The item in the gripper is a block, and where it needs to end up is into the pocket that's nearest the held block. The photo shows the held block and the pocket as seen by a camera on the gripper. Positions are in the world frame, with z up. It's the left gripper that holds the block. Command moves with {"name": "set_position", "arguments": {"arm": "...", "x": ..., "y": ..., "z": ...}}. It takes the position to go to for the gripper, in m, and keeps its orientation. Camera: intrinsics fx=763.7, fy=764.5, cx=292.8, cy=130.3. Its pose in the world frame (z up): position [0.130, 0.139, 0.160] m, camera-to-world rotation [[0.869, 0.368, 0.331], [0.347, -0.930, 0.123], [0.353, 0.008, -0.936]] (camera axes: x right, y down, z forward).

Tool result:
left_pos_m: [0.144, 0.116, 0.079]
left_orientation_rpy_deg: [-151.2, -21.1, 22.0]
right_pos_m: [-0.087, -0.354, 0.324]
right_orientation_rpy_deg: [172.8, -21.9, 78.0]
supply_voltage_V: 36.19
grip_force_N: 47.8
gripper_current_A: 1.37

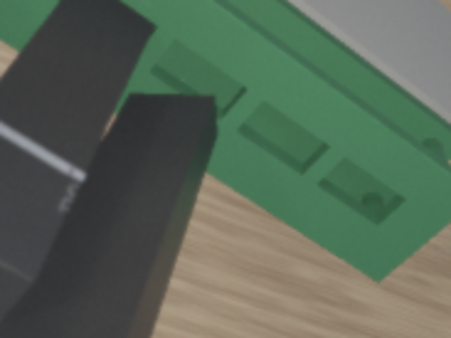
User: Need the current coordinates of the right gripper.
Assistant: [-0.087, -0.354, 0.324]

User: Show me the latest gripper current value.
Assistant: 1.37 A

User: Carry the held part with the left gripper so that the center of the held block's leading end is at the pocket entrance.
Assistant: {"name": "set_position", "arguments": {"arm": "left", "x": 0.147, "y": 0.123, "z": 0.076}}
